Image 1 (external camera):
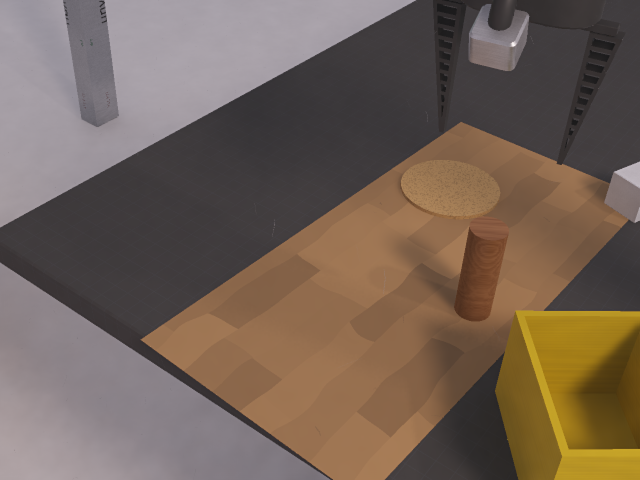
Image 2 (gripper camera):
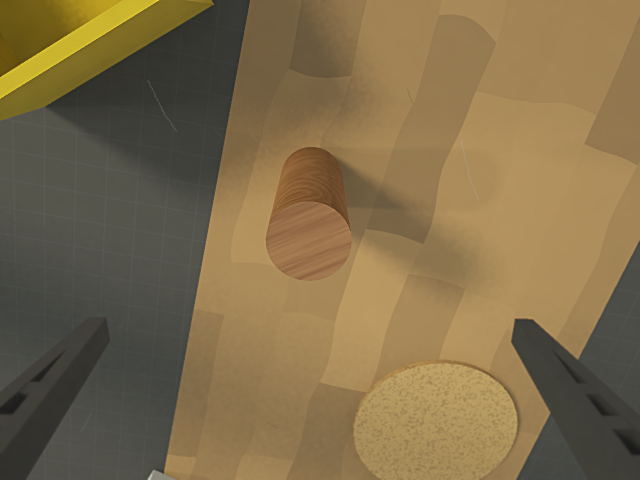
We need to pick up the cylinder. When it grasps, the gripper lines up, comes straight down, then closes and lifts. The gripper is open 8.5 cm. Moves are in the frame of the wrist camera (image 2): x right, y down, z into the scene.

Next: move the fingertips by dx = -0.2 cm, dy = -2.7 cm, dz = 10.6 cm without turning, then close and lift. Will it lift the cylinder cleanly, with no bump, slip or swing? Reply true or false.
true

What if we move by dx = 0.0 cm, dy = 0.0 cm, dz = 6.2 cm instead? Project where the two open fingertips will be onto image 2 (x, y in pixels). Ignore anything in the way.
(183, 297) and (444, 298)

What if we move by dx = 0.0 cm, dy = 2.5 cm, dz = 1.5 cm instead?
(134, 423) and (489, 424)

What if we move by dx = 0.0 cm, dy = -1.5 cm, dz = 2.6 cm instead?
(147, 254) and (476, 255)

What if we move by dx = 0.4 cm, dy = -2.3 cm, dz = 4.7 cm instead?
(184, 224) and (469, 225)
